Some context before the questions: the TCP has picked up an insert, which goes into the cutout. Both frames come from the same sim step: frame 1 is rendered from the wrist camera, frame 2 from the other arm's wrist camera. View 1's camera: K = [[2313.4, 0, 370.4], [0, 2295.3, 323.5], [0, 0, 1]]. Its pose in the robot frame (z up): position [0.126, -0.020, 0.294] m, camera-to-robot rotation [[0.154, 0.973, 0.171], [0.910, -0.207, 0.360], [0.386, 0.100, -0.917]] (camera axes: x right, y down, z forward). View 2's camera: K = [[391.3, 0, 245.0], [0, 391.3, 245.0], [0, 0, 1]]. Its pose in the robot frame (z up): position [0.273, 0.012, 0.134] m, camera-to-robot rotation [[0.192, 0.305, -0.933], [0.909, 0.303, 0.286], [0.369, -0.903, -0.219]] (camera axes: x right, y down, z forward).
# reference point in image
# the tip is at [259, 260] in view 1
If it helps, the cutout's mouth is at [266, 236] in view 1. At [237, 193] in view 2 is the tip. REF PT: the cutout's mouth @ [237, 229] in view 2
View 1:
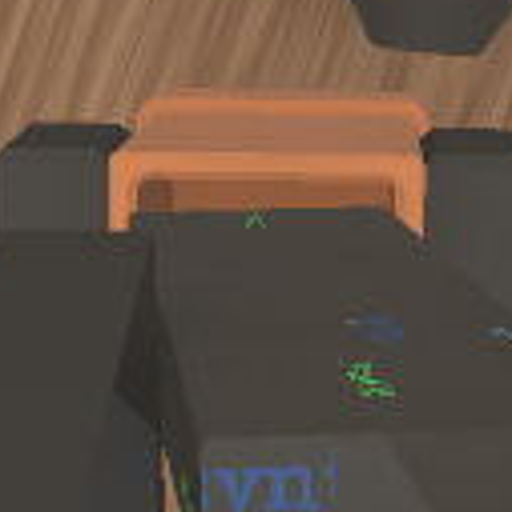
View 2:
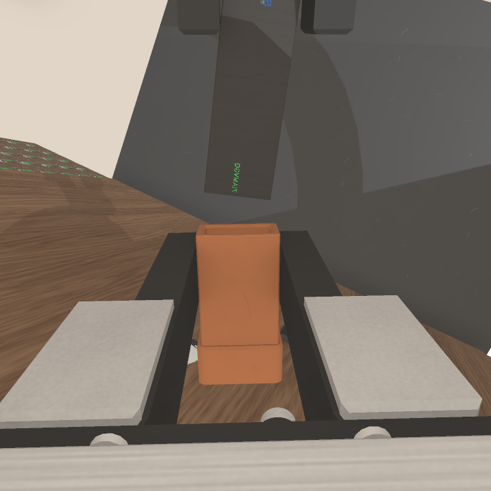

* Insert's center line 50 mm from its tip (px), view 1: [340, 382]
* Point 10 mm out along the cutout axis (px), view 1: [260, 252]
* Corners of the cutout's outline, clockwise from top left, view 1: [136, 179], [396, 183], [394, 292], [136, 288]
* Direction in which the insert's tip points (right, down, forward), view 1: [-0.14, -0.17, 0.97]
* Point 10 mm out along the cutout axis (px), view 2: [237, 199]
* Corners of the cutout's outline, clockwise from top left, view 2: [205, 225], [269, 224], [272, 232], [203, 233]
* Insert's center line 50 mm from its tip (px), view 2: [258, 17]
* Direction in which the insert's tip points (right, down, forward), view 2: [-0.13, 0.94, 0.31]
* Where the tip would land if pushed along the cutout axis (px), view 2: [237, 229]
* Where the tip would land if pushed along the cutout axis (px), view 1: [265, 240]
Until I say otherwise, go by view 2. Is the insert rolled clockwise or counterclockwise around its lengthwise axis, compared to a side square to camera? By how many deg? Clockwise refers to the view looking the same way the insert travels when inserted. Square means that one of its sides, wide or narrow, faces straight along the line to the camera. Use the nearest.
Counterclockwise, 3 degrees
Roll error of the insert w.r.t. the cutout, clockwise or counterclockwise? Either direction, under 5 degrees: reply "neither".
neither
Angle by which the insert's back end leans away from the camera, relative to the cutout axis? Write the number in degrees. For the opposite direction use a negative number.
0
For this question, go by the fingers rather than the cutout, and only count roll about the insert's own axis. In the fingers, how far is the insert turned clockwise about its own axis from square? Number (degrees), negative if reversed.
0
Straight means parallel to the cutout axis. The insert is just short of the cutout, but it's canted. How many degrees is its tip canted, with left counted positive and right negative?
+8°
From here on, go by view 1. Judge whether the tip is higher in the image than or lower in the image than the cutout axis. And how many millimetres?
Lower, 0.4 mm
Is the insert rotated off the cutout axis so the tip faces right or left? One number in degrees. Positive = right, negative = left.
-8
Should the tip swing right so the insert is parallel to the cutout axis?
Yes
